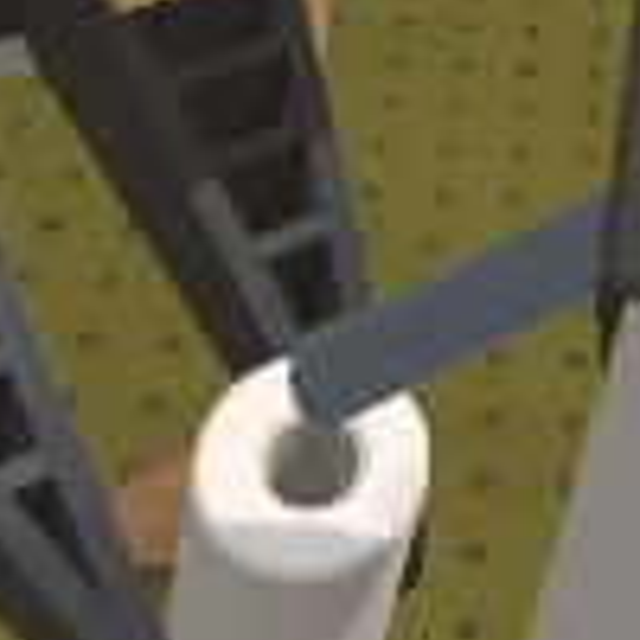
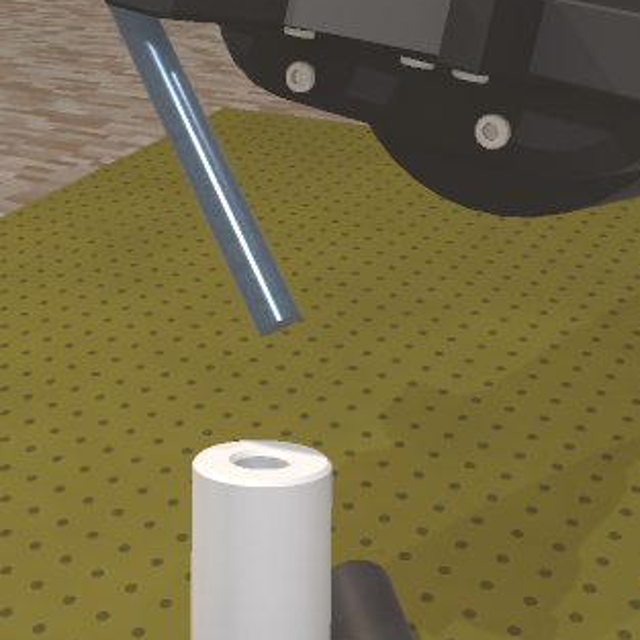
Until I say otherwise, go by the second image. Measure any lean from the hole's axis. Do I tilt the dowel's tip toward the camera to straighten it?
No.
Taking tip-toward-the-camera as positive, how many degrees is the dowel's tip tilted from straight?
23 degrees
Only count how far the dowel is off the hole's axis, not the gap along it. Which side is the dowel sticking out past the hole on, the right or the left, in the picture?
right
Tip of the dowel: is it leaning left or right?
Right.
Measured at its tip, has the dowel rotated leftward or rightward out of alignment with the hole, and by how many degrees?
Rightward, 26°
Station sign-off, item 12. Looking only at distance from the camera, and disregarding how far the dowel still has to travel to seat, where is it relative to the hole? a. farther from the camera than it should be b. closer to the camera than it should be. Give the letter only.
a
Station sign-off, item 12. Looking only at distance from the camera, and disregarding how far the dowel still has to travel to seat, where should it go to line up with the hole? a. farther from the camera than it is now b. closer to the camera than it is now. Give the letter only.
b
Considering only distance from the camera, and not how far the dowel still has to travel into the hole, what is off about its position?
It is too far from the camera
